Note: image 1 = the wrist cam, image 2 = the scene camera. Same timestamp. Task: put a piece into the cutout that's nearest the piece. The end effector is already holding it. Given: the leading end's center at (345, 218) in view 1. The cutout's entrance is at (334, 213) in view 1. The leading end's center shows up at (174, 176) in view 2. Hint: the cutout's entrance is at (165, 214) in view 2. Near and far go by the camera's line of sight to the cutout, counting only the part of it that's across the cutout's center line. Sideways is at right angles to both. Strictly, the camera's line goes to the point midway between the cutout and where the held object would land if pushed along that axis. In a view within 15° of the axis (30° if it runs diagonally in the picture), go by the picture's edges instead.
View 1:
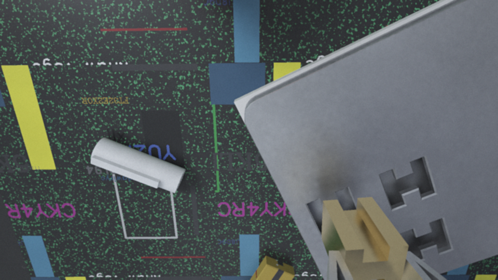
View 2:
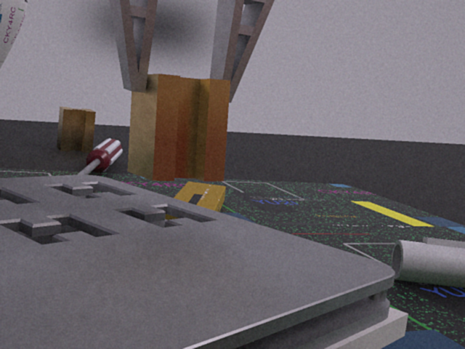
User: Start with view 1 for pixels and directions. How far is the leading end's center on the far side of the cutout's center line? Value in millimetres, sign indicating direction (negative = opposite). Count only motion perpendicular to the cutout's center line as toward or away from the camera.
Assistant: -5.9
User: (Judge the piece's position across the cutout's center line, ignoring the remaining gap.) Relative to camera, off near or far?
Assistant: Near
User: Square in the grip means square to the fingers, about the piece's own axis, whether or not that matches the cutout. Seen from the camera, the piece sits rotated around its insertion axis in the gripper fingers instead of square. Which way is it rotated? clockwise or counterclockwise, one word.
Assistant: counterclockwise
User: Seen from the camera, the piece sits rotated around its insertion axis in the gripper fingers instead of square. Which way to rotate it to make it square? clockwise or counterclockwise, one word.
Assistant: clockwise
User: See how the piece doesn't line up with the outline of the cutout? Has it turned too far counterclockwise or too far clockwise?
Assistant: clockwise
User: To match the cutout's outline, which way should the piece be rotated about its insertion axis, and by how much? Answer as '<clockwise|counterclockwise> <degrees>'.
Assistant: counterclockwise 21
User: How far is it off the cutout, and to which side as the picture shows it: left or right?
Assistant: 4.0 mm to the right
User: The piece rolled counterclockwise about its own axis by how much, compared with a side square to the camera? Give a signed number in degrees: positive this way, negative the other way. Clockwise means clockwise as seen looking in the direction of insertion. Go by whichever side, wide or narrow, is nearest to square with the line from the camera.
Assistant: -25
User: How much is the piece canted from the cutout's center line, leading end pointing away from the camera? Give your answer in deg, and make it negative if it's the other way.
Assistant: -4
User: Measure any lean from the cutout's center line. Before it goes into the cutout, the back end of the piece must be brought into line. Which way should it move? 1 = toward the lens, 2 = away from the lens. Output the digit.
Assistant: 1
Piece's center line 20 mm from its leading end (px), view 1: (361, 247)
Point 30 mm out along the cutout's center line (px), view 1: (353, 250)
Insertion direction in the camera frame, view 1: [0.00, -0.33, 0.94]
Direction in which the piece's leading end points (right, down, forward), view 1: [-0.02, -0.39, 0.92]
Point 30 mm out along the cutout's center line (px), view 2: (174, 129)
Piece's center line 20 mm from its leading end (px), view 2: (177, 116)
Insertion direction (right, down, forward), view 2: [-0.12, 0.98, 0.15]
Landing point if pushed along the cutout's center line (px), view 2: (169, 219)
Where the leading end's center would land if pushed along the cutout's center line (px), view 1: (337, 202)
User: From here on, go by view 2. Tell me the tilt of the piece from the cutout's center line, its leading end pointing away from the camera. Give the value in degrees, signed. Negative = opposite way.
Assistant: -3
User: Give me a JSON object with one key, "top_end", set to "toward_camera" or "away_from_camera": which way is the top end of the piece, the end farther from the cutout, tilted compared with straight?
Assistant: {"top_end": "away_from_camera"}
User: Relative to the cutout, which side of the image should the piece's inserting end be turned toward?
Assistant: Left
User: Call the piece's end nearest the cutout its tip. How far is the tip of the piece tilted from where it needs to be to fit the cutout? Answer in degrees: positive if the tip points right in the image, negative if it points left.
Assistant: +3°
